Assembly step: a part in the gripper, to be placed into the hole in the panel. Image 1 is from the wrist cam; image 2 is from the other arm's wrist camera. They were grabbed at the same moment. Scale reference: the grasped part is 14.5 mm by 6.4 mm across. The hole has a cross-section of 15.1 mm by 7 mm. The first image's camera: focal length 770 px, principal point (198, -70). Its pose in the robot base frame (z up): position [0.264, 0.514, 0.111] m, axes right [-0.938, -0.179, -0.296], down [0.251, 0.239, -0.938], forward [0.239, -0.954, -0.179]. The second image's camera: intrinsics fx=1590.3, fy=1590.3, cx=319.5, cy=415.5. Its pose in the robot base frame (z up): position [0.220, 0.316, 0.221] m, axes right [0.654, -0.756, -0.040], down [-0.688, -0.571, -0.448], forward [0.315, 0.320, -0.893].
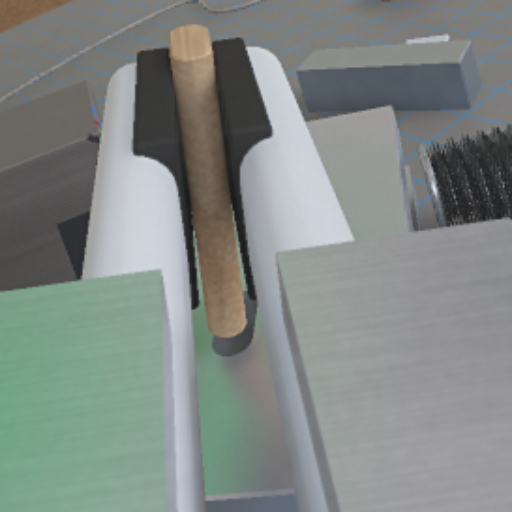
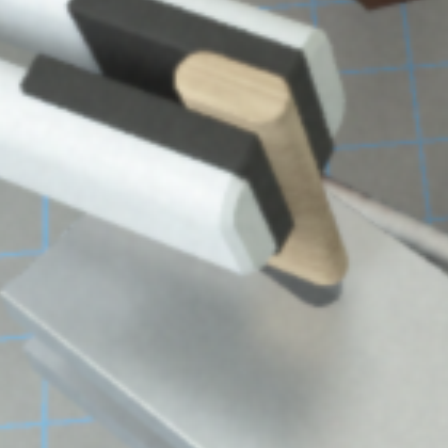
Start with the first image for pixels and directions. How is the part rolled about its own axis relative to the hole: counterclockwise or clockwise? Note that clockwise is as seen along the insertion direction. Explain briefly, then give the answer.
Across its tip, its midline runs from (206, 309) to (243, 304)
Matched to the hole, that would run from (206, 306) to (243, 307)
So it's rolled about 14° counterclockwise
So: Counterclockwise
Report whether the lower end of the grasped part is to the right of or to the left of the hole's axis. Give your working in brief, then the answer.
Tip at (224, 307), hole at (235, 321)
Gap along the axis ≈ 2.9 mm
Pushed straight in, it lands at (229, 321)
Its miss has a component of 5.6 px left
Scale that way ≈ 6.0 px/mm
Offset = 5.6 / 6.0 = 0.9 mm
So: Left
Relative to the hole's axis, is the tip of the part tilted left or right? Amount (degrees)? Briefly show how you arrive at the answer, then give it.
Tip at (224, 307)
30 mm back along its center line: (203, 145)
If it were straight, that would be at (170, 148)
The difference has a component of 31.7 px right
At about 6.28 px/mm, that's 31.7 / 6.28 = 5.0 mm
Its top leans asin(5.0 / 30) = 10° that way, so its tip points left
So: Left, 10 degrees
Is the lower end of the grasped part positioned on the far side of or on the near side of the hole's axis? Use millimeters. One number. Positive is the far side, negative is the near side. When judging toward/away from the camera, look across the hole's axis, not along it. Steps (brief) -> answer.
The first image: tip at (224, 307), hole at (235, 321)
The second image: tip at (302, 255), hole at (298, 270)
Let g be the gap along the axis, d the offset away from the first image's camera, and s the offset to the right in the first image
s ≈ -0.9 mm
In the first image it looks 2.7 mm out along the axis: 0.8 g + 0.6 d = 2.7
In the second image it looks 0.9 mm across the axis (right is positive): 0.91 d - 0.42 s = 0.9
Solving: g = 2.9 mm, d = 0.6 mm
So: +0.6
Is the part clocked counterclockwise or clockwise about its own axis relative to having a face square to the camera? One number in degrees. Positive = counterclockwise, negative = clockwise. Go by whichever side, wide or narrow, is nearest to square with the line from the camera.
0
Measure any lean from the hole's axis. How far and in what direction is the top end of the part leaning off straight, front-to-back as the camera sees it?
4° toward the camera
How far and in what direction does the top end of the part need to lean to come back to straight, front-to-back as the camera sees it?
4° away from the camera
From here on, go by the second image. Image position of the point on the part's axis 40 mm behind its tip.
(245, 119)
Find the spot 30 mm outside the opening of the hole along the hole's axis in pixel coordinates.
(285, 147)
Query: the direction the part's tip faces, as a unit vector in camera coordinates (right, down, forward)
[0.16, 0.32, 0.93]
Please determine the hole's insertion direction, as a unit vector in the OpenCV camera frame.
[0.04, 0.45, 0.89]
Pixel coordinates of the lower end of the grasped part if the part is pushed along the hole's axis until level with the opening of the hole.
(303, 266)
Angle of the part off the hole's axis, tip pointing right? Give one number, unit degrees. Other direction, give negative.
+8
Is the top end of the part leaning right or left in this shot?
Left.
